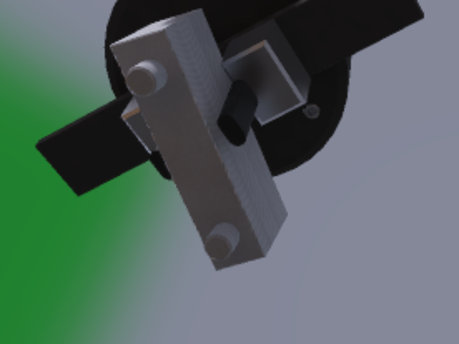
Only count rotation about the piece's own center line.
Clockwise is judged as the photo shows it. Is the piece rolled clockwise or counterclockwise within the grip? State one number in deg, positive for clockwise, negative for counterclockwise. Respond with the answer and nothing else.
10
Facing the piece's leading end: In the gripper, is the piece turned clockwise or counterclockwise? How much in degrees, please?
10° clockwise
